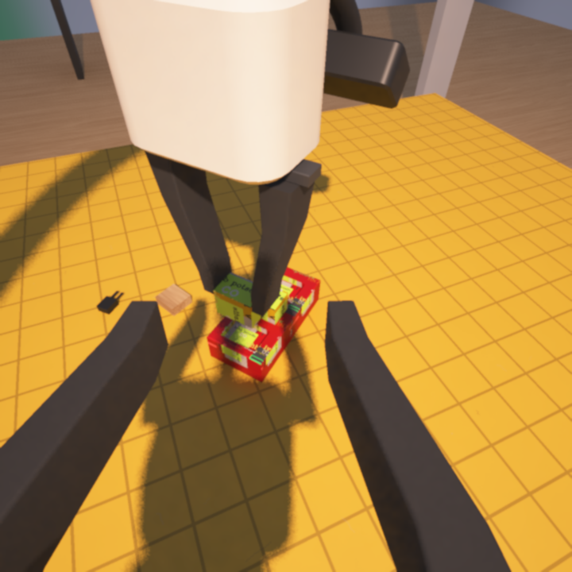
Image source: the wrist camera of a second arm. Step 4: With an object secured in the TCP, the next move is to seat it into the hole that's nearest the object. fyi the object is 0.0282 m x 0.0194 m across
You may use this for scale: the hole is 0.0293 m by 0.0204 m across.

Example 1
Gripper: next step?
It's lined up and straight, so push it straight in.
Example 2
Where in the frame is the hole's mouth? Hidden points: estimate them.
(245, 333)
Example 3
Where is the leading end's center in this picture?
(242, 310)
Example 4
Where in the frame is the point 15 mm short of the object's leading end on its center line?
(240, 295)
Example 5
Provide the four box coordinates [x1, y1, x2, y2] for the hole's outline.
[220, 315, 270, 352]
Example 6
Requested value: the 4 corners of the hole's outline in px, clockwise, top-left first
(236, 315), (270, 331), (254, 352), (220, 335)
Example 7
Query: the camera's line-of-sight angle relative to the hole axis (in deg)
37
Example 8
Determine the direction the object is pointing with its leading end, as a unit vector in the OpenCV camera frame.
[-0.01, 0.69, 0.72]
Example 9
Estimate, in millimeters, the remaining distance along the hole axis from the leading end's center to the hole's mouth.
25.4 mm
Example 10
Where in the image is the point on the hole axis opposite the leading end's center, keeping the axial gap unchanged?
(243, 310)
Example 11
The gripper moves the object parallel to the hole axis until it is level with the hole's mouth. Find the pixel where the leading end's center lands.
(244, 333)
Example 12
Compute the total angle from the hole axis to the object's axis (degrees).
0
